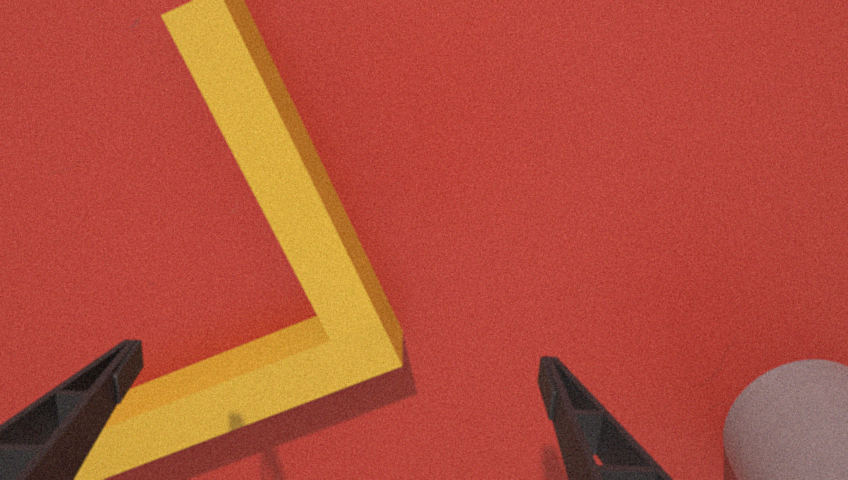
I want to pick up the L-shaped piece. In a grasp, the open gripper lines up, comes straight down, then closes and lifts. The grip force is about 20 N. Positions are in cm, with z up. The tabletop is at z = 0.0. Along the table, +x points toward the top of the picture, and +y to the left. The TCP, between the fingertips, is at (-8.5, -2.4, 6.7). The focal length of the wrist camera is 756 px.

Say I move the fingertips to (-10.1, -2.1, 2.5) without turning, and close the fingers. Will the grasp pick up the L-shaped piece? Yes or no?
No

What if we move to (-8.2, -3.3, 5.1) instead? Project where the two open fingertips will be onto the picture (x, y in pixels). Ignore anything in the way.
(203, 310) and (567, 326)

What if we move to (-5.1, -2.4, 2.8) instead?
(175, 160) and (521, 177)

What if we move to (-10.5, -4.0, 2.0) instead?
(263, 333) and (564, 345)

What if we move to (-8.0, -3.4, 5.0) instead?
(205, 297) and (568, 312)

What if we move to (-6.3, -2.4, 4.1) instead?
(166, 220) and (526, 237)

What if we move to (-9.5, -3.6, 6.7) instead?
(201, 391) and (587, 406)
